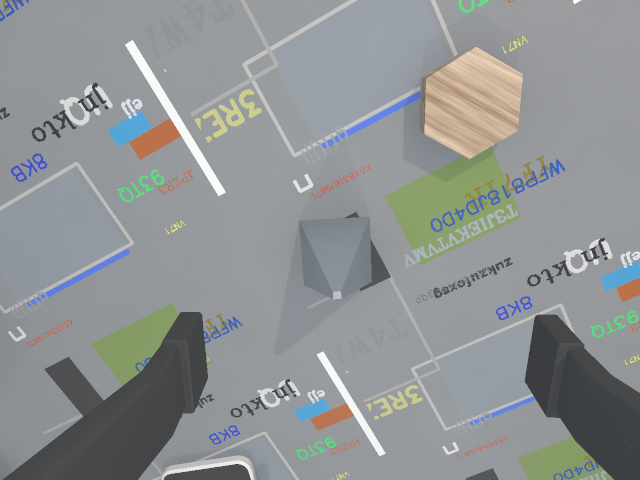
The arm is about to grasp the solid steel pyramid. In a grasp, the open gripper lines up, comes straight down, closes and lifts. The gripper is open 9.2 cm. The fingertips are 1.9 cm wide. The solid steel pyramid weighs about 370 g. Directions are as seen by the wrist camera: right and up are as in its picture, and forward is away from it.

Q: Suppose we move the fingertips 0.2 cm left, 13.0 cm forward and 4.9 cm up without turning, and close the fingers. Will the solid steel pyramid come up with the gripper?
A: No

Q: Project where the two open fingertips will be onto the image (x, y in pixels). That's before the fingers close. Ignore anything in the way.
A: (256, 206) and (423, 206)

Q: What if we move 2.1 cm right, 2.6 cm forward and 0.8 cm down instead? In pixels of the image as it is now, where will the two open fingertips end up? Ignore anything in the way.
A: (284, 351) and (557, 354)
